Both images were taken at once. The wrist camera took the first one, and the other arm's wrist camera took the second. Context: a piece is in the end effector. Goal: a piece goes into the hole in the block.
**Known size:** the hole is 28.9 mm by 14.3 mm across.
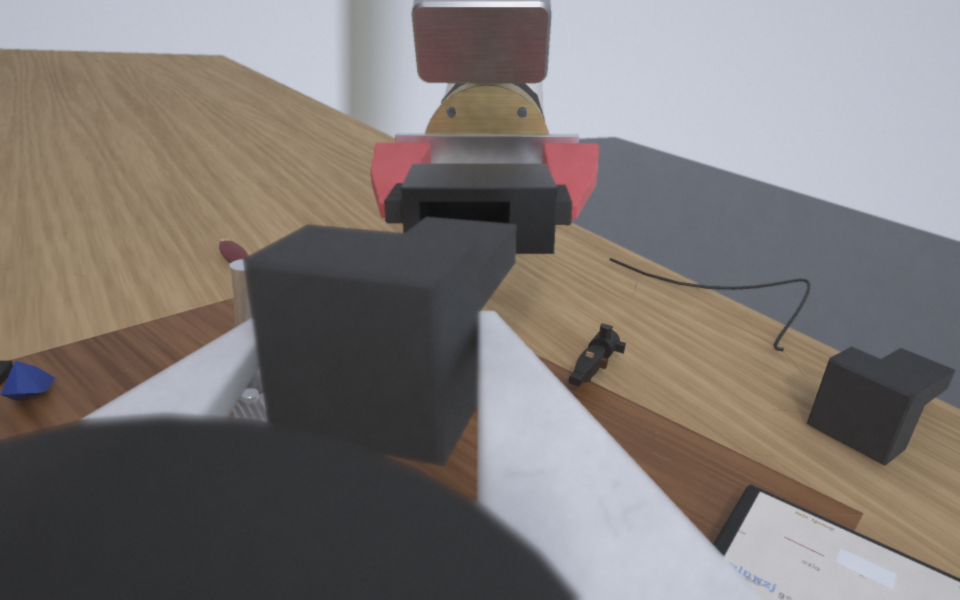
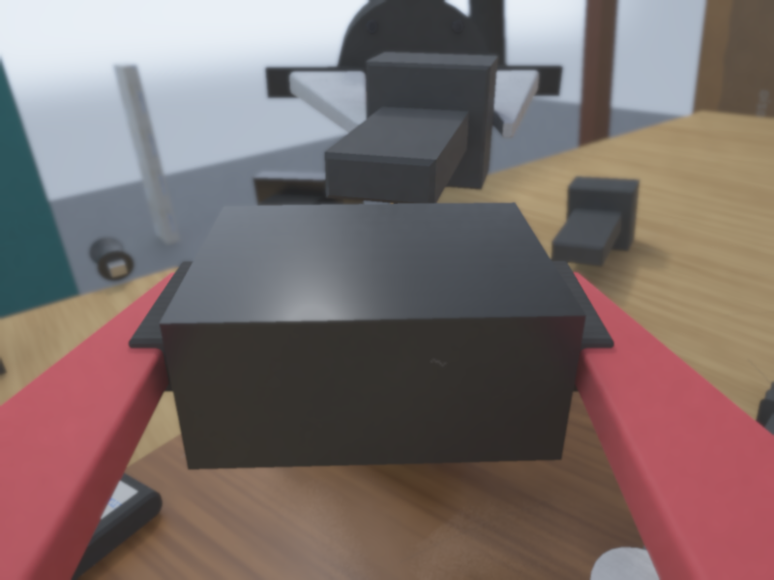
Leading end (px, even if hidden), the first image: (471, 238)
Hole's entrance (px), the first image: (464, 223)
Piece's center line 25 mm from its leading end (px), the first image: (441, 269)
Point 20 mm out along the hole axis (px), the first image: (463, 241)
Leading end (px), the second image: (377, 181)
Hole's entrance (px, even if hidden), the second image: (397, 264)
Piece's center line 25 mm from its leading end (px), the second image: (403, 151)
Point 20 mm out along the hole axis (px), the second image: (392, 222)
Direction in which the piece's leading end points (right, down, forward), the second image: [-0.25, 0.44, -0.86]
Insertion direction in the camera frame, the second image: [0.04, 0.47, -0.88]
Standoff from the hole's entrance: 32.3 mm
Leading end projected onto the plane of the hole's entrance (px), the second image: (381, 239)
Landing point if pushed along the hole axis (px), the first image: (473, 208)
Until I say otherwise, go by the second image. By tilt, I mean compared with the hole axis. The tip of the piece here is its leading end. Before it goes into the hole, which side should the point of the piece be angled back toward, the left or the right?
It should be angled back toward the right.
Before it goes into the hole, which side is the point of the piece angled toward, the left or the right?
It's angled toward the left.
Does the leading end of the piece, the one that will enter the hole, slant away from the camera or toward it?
toward
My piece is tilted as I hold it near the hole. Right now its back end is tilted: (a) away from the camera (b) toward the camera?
a
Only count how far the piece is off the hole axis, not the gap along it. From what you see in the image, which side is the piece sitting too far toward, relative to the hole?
The left
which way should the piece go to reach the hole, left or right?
right
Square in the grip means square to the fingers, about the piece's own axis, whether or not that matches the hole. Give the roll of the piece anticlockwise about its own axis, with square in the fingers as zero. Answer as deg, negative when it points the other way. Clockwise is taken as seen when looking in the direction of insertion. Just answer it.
0
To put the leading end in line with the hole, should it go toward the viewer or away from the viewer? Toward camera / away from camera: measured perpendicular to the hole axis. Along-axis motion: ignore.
Away
